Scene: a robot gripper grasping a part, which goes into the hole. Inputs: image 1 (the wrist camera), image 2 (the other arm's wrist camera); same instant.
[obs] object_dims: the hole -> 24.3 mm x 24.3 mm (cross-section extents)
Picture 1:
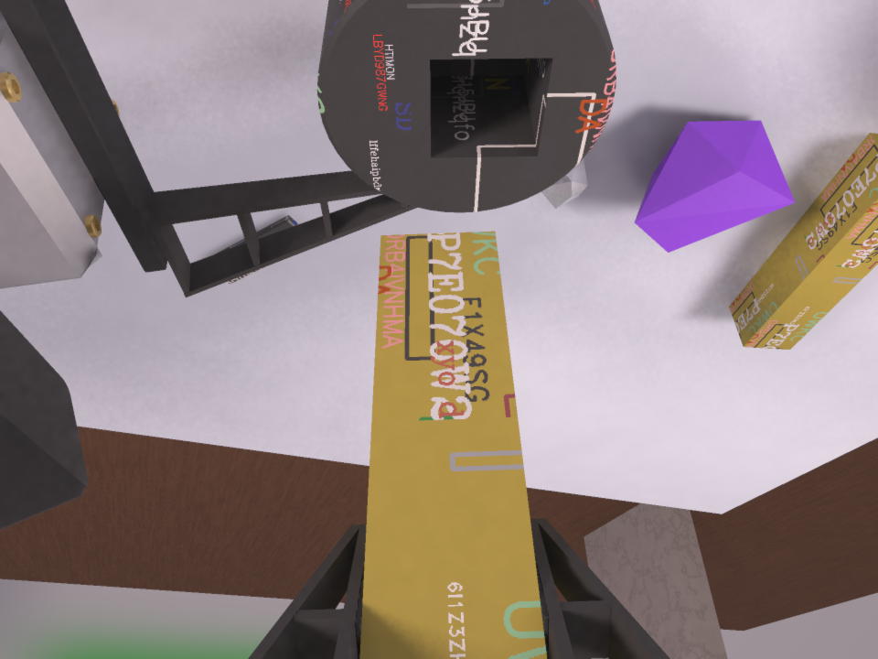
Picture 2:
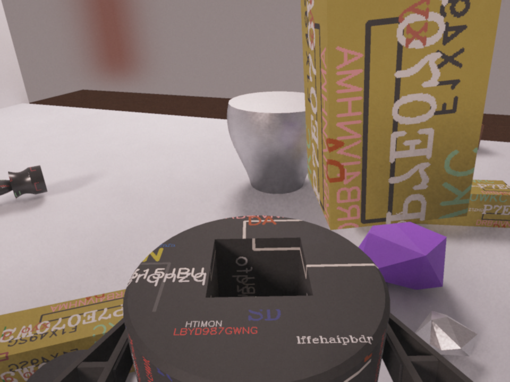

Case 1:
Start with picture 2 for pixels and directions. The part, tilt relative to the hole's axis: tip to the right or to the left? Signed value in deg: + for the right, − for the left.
4.6
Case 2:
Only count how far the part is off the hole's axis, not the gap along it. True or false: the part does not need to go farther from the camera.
False
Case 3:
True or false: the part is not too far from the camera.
True
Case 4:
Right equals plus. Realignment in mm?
-25.3 mm
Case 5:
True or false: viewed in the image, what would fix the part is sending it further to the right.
False
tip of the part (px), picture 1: (439, 274)
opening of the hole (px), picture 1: (487, 111)
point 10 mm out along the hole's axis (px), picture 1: (490, 141)
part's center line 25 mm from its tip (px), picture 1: (442, 364)
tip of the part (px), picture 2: (376, 193)
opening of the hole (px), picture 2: (258, 264)
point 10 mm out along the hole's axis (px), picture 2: (257, 230)
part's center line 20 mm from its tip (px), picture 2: (380, 93)
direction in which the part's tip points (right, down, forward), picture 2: [0.10, 0.90, 0.43]
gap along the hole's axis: 24.6 mm
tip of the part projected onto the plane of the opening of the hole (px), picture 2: (363, 290)
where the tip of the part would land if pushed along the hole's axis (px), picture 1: (436, 196)
